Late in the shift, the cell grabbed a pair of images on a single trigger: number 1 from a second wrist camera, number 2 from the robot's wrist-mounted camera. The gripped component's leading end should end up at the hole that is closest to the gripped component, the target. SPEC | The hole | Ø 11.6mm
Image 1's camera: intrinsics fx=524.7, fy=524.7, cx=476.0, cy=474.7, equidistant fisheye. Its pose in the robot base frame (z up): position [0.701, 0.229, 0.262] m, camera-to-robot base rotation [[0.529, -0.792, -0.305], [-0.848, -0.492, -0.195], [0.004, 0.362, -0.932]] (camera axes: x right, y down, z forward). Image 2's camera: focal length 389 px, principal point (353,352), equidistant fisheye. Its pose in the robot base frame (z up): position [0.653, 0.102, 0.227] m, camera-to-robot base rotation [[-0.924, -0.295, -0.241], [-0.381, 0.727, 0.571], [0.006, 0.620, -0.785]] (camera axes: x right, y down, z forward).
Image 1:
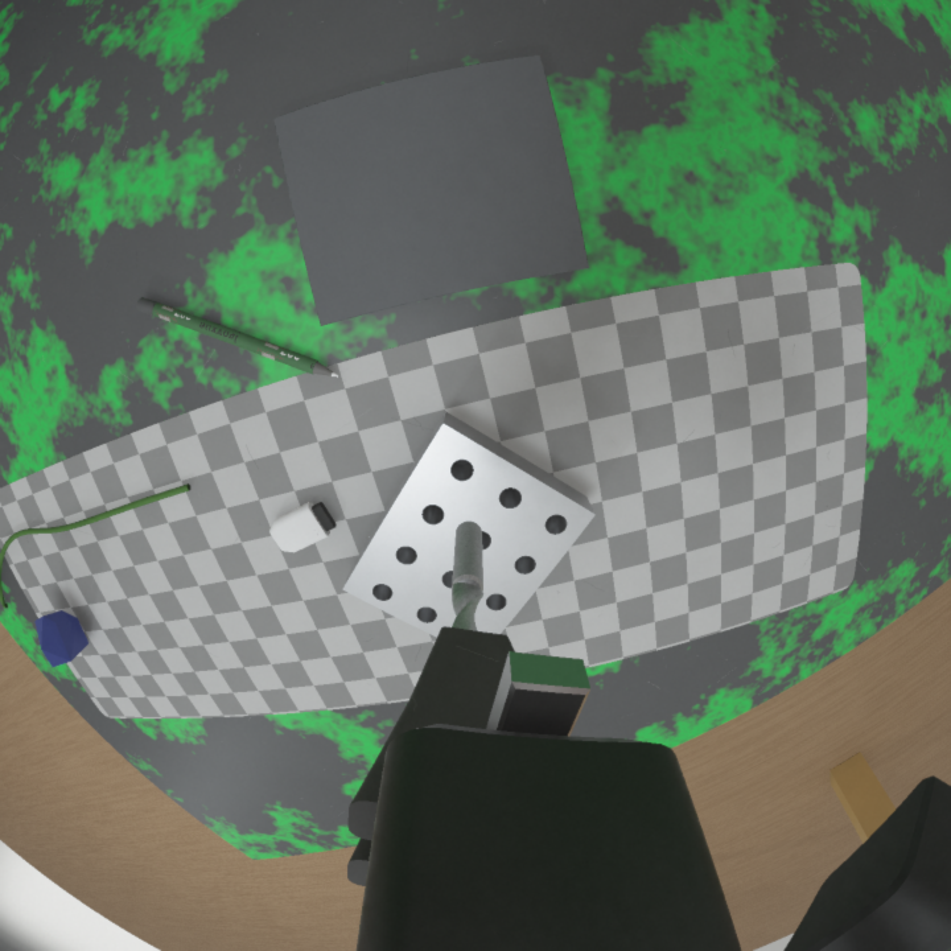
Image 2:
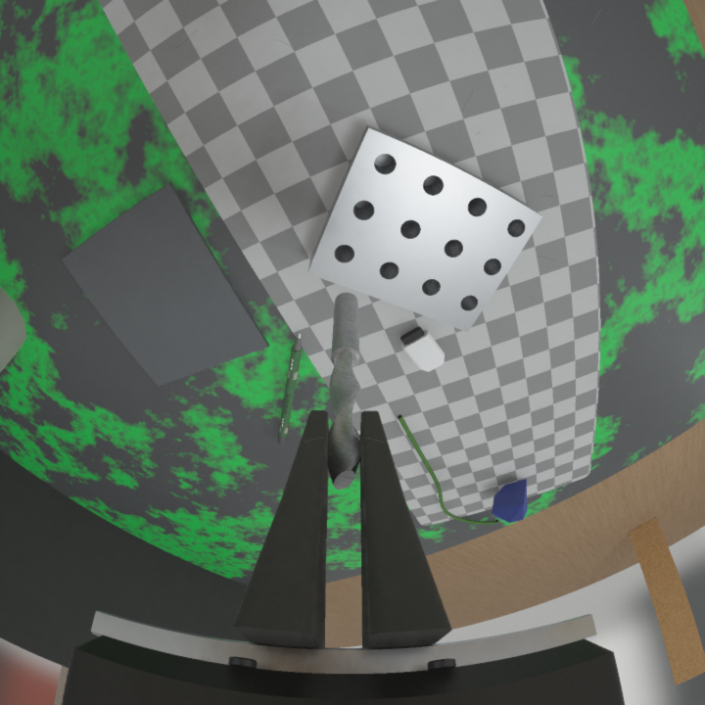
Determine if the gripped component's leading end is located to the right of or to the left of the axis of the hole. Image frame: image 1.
Right

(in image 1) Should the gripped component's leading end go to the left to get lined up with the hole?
Yes

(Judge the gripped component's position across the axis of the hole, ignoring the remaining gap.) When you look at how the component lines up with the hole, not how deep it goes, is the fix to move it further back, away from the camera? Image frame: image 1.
No
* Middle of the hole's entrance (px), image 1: (462,470)
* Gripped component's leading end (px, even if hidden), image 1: (468,531)
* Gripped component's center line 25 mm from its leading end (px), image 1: (468,565)
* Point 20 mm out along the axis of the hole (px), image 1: (461,486)
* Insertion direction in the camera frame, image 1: [0.00, -0.36, 0.93]
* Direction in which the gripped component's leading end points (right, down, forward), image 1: [0.00, -0.36, 0.93]
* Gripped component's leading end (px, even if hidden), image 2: (346,301)
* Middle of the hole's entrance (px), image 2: (344,253)
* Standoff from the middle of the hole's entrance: 60 mm
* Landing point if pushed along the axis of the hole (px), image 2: (347,247)
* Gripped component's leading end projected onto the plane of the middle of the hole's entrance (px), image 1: (470,474)

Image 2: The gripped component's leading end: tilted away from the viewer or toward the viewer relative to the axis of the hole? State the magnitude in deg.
0.0°
